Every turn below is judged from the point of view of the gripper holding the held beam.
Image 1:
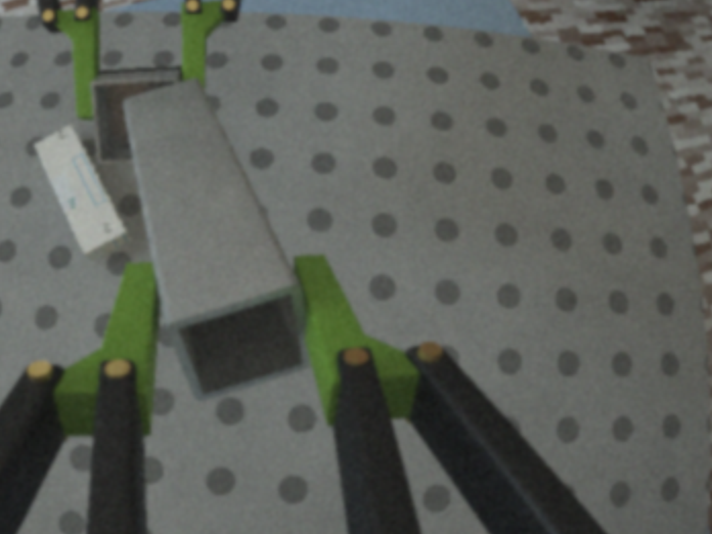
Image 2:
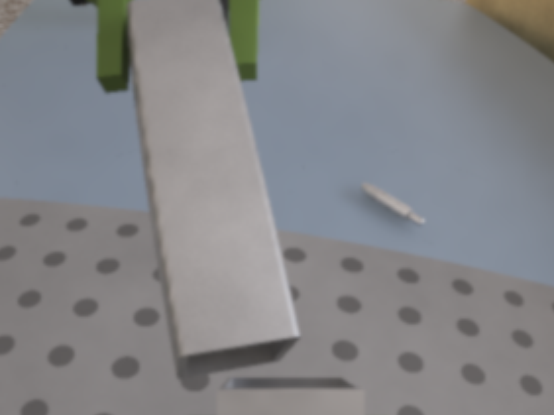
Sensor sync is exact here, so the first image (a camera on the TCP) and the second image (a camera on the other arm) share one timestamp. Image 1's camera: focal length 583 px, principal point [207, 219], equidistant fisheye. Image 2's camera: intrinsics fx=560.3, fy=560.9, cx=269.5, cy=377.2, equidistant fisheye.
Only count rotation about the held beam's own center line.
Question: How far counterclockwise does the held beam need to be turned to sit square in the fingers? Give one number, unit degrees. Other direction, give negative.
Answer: -11
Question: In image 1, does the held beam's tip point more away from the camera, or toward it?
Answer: away
